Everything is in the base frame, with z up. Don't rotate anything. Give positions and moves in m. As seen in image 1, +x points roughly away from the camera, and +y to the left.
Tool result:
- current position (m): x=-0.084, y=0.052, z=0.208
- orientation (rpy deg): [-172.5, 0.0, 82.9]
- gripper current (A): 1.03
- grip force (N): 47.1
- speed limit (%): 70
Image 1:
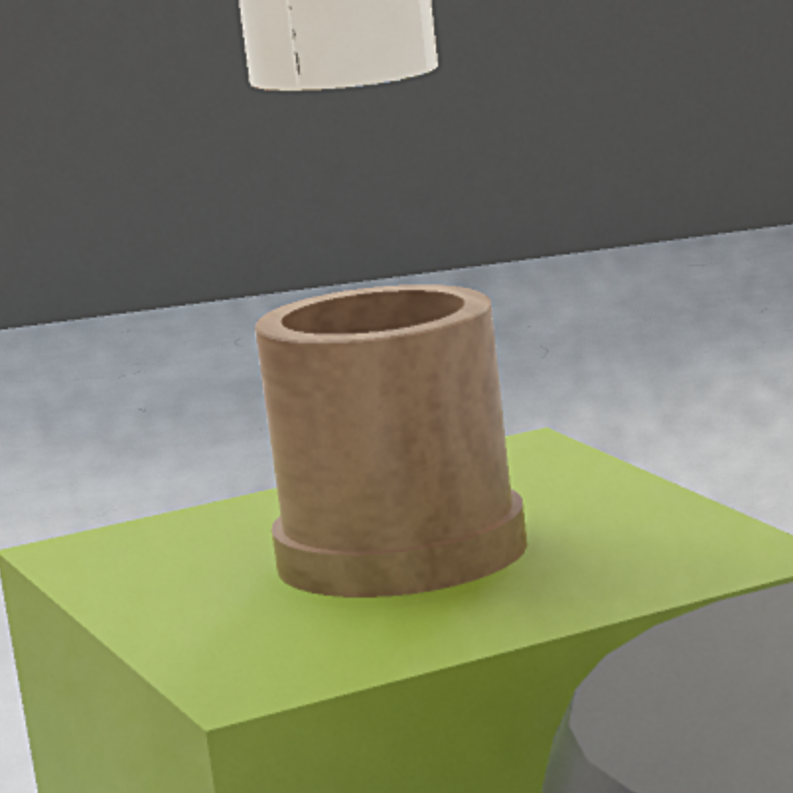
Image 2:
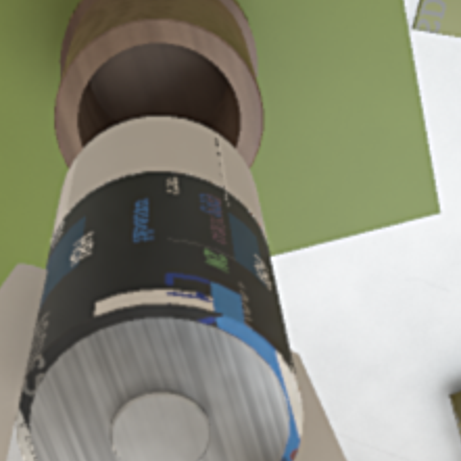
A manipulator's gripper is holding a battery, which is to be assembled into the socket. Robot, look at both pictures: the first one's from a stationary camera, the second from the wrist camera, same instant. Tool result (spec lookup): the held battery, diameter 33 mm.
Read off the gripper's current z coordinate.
0.208
